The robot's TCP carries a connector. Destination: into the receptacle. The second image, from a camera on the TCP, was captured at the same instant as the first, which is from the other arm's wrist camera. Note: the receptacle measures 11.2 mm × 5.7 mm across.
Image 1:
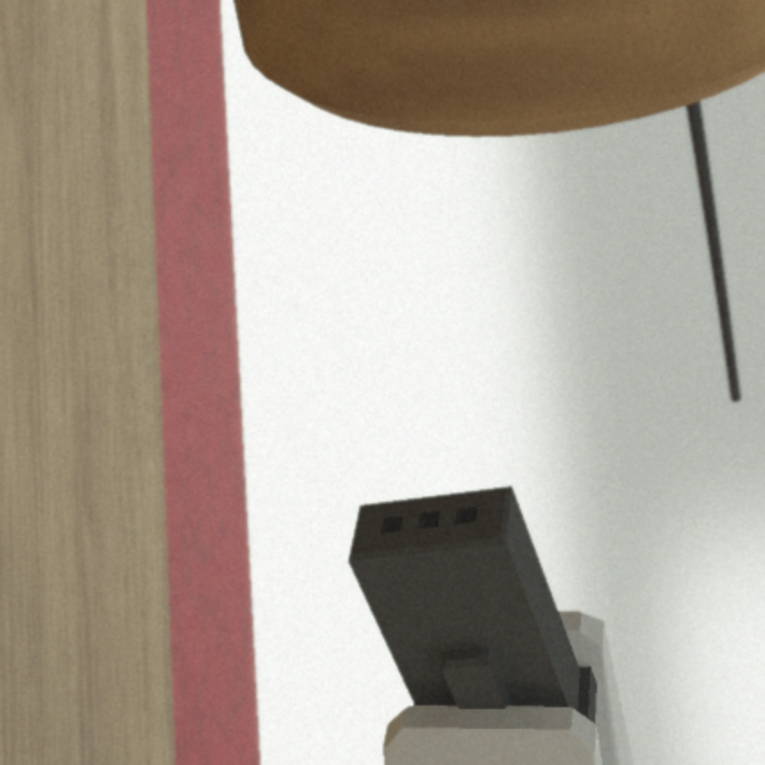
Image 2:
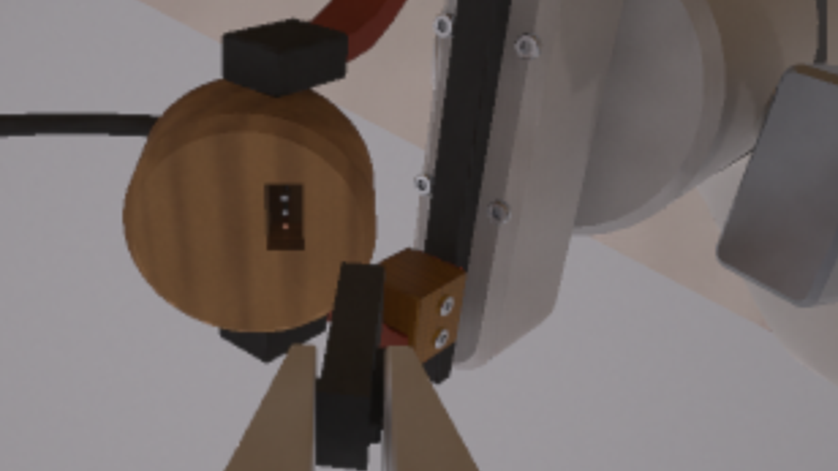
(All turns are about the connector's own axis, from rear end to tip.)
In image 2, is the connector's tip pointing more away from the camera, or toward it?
away

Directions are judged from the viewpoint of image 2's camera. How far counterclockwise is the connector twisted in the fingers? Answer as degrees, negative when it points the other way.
0
